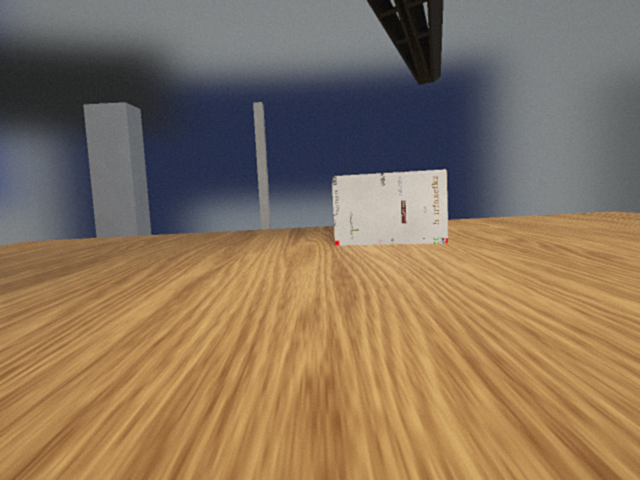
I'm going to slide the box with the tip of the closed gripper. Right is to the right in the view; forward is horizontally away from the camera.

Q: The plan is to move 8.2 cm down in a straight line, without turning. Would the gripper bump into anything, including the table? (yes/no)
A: no
